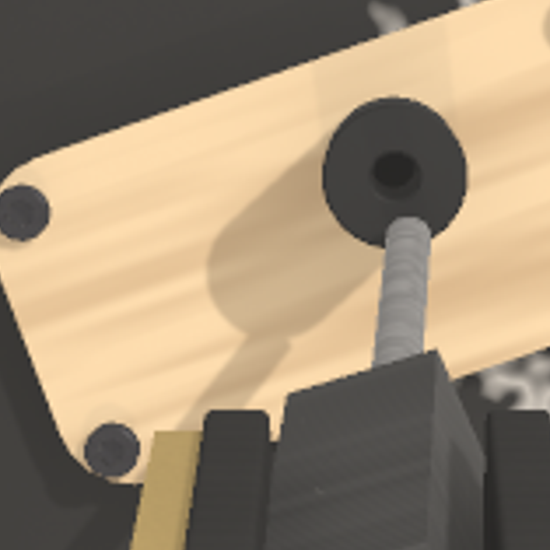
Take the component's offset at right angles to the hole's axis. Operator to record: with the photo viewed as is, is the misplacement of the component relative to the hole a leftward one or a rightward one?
Rightward
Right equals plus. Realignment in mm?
-1.5 mm
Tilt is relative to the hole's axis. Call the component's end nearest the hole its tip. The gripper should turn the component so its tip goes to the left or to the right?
So the tip goes to the left.
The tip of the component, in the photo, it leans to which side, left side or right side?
right
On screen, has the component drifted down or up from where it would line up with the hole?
Down
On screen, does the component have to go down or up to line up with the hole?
Up
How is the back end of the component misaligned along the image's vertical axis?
Tilted down
